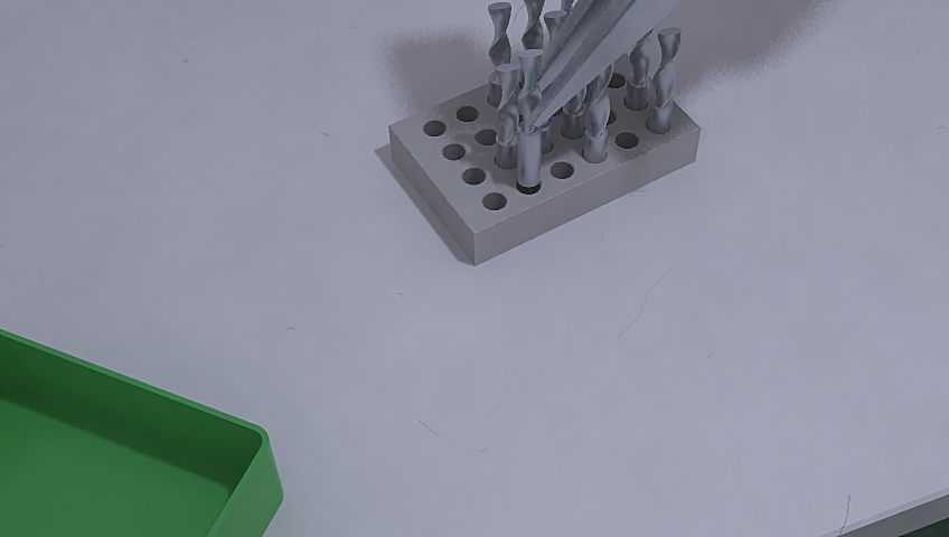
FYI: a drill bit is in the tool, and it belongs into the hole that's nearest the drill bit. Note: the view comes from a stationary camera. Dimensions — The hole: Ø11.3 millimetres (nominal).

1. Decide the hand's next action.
It's lined up and straight, so guide it straight in.
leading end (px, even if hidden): (528, 180)
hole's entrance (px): (528, 184)
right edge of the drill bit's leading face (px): (538, 180)
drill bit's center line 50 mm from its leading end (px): (529, 103)
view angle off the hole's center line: 42°
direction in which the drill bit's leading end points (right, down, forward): [0.02, 0.62, 0.78]
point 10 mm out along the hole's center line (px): (528, 170)
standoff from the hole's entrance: 3 mm
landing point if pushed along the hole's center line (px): (528, 184)
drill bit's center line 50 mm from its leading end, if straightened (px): (530, 103)
